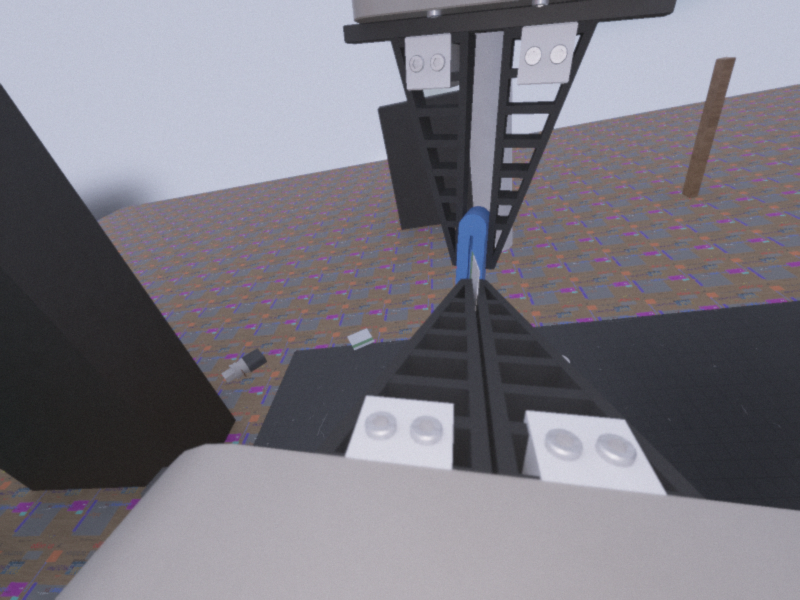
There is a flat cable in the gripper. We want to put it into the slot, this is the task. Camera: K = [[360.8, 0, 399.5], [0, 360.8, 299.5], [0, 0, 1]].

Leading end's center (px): (469, 279)
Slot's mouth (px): (469, 265)
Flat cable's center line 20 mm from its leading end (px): (473, 296)
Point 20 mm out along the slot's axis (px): (461, 281)
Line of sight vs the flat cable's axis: 19 degrees
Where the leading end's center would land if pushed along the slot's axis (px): (473, 269)
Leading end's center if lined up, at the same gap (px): (464, 275)
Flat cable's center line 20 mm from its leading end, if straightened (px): (460, 299)

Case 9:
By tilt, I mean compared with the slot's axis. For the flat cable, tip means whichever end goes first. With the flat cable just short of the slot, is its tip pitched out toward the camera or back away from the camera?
Back away from the camera

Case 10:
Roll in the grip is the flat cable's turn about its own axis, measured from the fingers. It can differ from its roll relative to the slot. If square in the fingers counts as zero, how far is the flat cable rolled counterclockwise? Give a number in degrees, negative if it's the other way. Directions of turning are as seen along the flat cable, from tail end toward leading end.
0

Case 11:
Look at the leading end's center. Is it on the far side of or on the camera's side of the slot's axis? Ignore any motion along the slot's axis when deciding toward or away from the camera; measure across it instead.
Far side

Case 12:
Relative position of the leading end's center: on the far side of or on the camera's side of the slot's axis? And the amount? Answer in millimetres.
0.9 mm to the far side

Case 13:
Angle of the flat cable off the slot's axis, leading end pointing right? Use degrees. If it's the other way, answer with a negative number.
-11

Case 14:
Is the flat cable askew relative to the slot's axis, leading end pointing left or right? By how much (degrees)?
11 degrees left
